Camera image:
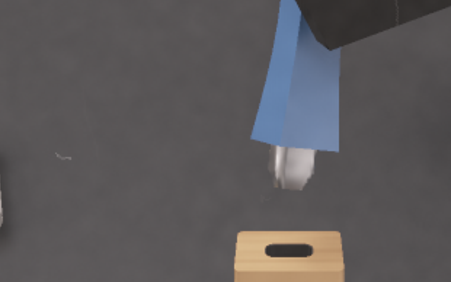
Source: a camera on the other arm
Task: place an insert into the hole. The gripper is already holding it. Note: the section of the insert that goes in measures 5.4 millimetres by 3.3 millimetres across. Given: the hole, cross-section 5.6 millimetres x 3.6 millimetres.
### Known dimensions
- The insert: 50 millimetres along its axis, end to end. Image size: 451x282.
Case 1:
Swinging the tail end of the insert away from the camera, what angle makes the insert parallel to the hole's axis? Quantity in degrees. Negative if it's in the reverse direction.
-16
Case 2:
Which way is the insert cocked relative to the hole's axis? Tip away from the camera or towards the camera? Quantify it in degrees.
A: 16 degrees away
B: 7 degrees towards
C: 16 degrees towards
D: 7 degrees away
C
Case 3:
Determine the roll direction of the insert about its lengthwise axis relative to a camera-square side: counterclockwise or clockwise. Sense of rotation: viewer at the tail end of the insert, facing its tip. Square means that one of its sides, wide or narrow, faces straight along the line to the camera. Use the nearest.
Counterclockwise
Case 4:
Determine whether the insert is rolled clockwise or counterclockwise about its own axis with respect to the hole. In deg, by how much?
Counterclockwise, 27 degrees
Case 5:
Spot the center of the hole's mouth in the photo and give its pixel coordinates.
(289,250)
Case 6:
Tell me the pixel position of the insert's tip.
(288,188)
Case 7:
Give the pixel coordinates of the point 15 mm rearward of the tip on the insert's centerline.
(305,61)
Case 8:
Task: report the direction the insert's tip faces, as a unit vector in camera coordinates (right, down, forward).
[-0.13, 0.98, 0.12]
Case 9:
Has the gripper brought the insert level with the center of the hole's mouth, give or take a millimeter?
No
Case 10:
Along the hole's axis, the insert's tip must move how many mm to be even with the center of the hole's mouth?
8.2 mm
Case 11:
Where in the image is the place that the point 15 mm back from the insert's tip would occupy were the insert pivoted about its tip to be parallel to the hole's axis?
(288,65)
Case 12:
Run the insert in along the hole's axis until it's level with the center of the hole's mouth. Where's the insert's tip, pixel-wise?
(288,250)
